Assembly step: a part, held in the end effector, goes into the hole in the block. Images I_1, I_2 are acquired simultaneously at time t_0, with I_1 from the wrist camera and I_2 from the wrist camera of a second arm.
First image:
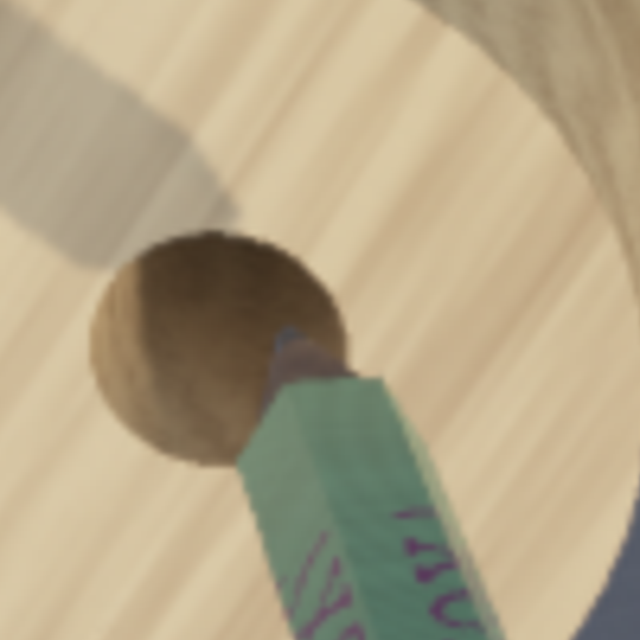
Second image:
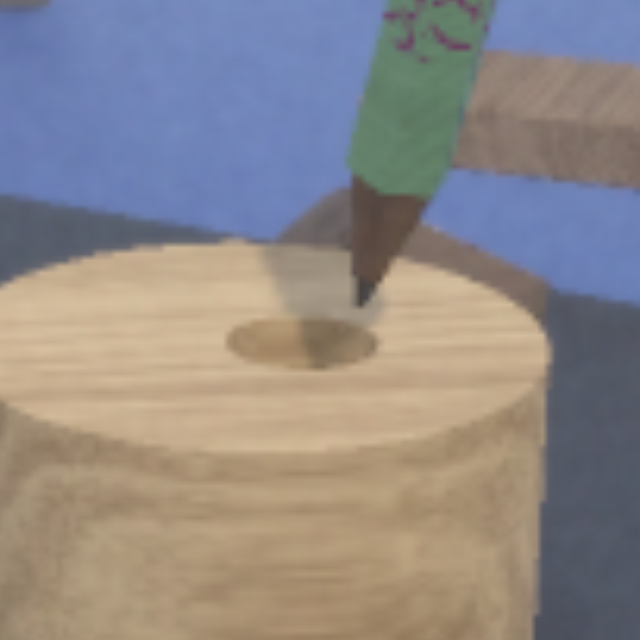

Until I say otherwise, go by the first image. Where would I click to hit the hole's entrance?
(219, 350)
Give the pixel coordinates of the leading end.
(288, 335)
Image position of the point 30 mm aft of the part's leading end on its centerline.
(386, 601)
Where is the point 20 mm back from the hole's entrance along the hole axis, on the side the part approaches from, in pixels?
(162, 523)
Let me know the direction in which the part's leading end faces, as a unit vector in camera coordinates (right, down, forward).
[-0.29, -0.29, 0.91]
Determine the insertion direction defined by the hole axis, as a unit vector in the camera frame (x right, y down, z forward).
[-0.01, -0.29, 0.96]
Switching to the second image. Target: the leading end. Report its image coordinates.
(359, 305)
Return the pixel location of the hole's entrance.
(302, 342)
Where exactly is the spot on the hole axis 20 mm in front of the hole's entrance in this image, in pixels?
(307, 134)
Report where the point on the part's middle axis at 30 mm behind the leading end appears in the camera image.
(438, 16)
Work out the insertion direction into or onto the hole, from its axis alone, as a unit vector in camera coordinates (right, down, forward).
[-0.02, 0.95, 0.31]
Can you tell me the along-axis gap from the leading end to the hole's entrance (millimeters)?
4 mm
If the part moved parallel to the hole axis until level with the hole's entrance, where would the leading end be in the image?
(357, 347)
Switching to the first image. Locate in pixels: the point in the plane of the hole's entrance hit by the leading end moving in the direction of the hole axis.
(297, 303)
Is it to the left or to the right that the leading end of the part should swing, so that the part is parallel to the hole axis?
Right
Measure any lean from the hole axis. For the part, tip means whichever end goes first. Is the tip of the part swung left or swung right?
It's swung left.
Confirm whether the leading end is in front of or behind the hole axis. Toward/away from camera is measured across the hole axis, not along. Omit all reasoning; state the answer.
In front
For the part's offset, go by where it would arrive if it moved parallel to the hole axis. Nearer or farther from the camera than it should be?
nearer
